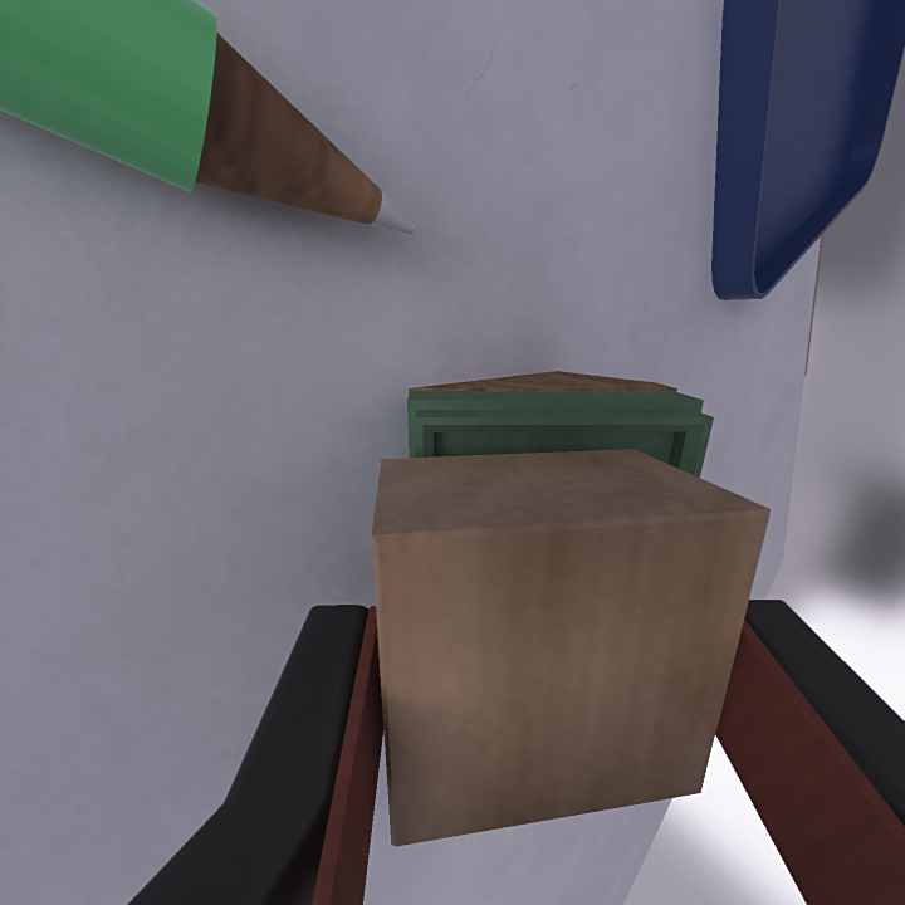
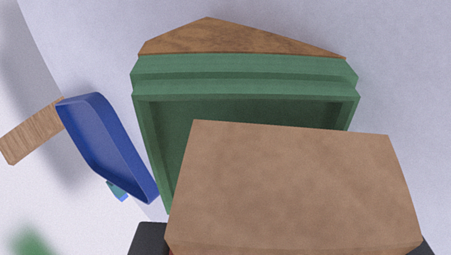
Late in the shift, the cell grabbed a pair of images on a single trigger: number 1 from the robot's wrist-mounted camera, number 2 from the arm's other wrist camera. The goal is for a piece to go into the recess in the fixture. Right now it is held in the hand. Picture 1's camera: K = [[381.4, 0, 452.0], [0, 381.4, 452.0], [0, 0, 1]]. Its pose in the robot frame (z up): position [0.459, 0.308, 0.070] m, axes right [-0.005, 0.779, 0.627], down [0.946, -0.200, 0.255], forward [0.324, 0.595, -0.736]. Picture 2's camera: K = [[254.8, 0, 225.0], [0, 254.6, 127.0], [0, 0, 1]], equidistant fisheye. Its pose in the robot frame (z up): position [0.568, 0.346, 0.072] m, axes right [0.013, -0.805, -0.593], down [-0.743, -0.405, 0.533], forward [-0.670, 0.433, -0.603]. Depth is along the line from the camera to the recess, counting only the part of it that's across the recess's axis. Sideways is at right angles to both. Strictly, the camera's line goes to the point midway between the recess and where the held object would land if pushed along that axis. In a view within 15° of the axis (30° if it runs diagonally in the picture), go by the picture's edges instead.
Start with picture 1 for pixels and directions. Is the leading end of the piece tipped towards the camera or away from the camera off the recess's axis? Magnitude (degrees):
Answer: Away, 0.4°

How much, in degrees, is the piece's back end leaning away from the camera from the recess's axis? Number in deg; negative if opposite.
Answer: -0.4

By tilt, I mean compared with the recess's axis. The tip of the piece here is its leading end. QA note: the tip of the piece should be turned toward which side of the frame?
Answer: Right

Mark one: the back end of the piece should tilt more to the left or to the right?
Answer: left

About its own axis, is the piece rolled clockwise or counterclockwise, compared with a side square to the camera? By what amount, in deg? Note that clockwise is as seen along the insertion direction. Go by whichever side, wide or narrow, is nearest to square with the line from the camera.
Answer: Clockwise, 25.4°
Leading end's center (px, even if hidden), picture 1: (507, 566)
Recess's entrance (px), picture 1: (552, 547)
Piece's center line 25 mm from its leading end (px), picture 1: (556, 664)
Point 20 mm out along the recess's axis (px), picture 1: (584, 614)
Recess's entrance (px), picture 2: (244, 171)
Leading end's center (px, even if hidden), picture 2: (280, 182)
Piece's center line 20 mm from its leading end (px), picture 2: (281, 245)
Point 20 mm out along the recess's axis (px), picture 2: (249, 229)
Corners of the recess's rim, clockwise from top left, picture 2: (146, 106), (346, 106), (302, 208), (174, 210)
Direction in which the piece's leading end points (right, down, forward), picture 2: [0.10, -0.70, 0.70]
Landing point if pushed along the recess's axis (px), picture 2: (277, 168)
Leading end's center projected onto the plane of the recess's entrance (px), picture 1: (503, 551)
